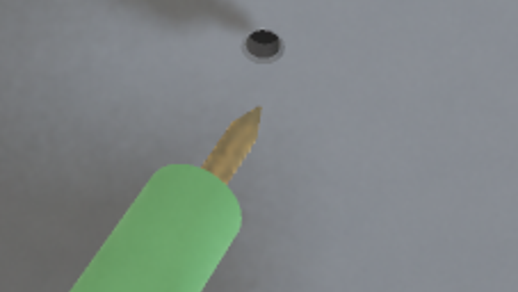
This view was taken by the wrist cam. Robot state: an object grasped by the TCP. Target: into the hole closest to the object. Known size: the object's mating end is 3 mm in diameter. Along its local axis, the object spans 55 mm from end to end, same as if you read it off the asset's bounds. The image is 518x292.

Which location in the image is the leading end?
[259, 107]
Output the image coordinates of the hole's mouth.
[262, 46]
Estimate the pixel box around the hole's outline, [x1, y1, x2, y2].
[245, 32, 280, 60]
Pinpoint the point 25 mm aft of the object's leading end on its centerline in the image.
[159, 258]
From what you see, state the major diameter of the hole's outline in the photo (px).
35 px
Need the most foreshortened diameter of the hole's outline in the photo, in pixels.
28 px
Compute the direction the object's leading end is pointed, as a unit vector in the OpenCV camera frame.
[0.32, -0.61, 0.73]
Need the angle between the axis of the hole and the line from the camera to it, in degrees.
36°
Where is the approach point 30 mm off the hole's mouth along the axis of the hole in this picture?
[250, 241]
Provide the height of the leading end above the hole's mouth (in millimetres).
10.0 mm
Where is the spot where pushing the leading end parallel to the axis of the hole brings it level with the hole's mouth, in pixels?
[263, 48]
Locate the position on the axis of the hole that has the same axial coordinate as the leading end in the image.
[259, 106]
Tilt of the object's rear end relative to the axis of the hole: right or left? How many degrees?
Left, 19°
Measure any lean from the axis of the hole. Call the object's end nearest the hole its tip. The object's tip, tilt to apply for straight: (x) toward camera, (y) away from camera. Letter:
x
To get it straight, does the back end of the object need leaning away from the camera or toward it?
Away from the camera
